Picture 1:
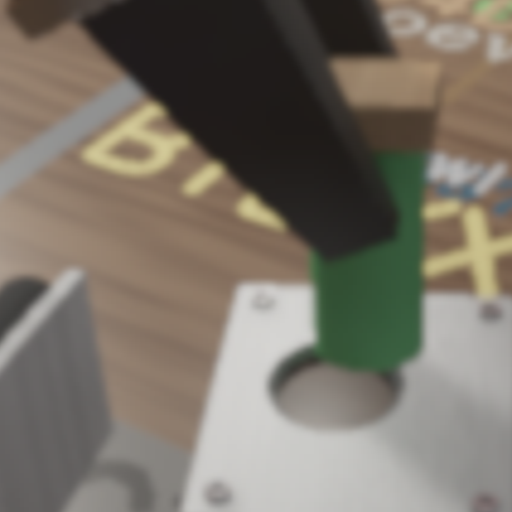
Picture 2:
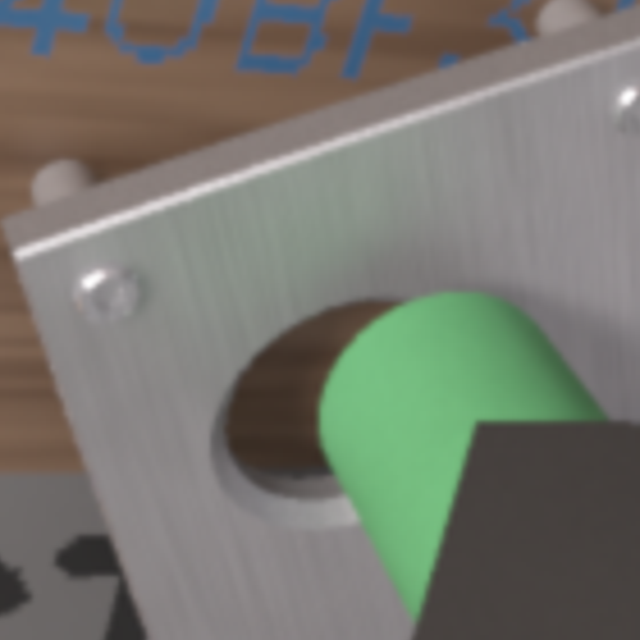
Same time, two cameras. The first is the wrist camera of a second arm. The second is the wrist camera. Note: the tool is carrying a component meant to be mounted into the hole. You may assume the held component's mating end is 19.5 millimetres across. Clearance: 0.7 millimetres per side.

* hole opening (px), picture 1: (335, 384)
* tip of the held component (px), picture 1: (369, 343)
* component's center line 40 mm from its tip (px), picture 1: (365, 124)
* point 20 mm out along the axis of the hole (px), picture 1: (332, 293)
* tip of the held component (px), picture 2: (440, 403)
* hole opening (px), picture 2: (354, 417)
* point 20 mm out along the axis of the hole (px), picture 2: (449, 589)
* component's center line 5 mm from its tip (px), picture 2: (461, 437)
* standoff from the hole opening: 6.0 mm
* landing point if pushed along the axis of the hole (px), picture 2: (412, 356)
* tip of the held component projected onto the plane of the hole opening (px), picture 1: (369, 369)
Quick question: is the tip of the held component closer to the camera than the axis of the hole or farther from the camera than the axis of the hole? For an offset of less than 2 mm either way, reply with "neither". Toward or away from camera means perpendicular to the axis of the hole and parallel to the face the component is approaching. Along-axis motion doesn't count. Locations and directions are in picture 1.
farther
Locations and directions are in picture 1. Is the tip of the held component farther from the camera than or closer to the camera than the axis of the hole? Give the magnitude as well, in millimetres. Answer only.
farther, 3.6 mm
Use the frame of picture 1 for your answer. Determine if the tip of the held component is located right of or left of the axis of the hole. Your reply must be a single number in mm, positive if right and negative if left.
6.1
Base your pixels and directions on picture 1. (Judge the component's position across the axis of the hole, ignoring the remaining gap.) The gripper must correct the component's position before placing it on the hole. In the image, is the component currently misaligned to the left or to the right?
To the right
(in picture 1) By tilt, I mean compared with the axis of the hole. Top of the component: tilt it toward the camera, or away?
Toward
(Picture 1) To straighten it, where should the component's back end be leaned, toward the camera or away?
It should be leaned toward the camera.
